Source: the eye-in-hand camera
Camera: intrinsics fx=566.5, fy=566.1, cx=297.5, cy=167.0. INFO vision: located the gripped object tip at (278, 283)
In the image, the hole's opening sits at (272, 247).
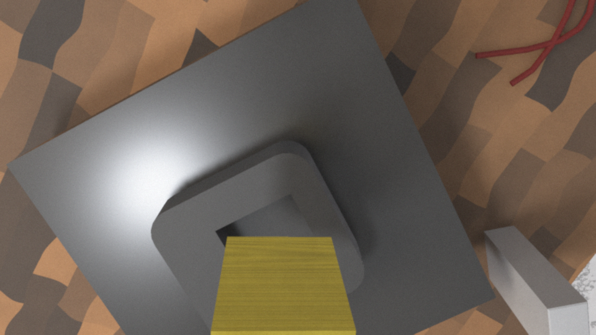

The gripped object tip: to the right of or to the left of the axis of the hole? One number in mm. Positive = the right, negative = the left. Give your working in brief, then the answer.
Leading end at (278, 283), hole at (272, 247)
Gap along the axis ≈ 46.8 mm
Pushed straight in, it lands at (280, 231)
Its miss has a component of 7.3 px to the right
Scale that way ≈ 2.27 px/mm
Offset = 7.3 / 2.27 = 3.2 mm
So: 3.2

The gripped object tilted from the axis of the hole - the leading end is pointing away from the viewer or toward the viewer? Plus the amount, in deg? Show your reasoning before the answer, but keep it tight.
Leading end at (278, 283)
30 mm back along its center line: (280, 329)
If it were straight, that would be at (276, 330)
The difference has a component of 0.8 px toward the viewer
At about 2.83 px/mm, that's 0.8 / 2.83 = 0.3 mm
Its tail end leans asin(0.3 / 30) = 1° that way, so its leading end points away from the viewer
So: 1° away

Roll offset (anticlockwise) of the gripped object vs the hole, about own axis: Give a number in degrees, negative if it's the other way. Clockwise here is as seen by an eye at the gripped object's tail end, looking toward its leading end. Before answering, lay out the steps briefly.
Across its leading end, its midline runs from (227, 283) to (329, 283)
Matched to the hole, that would run from (234, 305) to (323, 261)
So it's rolled about 29° clockwise
So: -29

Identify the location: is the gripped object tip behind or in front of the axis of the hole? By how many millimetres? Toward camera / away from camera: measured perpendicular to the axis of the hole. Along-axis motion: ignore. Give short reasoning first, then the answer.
Leading end at (278, 283), hole at (272, 247)
Gap along the axis ≈ 46.8 mm
Pushed straight in, it lands at (280, 231)
Its miss has a component of 16.0 px toward the viewer
Scale that way ≈ 2.09 px/mm
Offset = 16.0 / 2.09 = 7.7 mm
So: 7.7 mm in front

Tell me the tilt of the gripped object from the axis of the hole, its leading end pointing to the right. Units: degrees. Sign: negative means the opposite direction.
-2

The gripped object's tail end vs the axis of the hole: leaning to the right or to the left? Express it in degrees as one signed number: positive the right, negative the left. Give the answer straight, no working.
2

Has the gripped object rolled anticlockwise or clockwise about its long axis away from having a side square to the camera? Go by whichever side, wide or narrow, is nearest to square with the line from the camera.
Clockwise

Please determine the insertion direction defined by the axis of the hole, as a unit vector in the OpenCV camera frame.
[-0.01, -0.29, 0.96]

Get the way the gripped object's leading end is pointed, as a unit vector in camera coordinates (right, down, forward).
[-0.05, -0.28, 0.96]

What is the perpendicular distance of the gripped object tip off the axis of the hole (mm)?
8.3
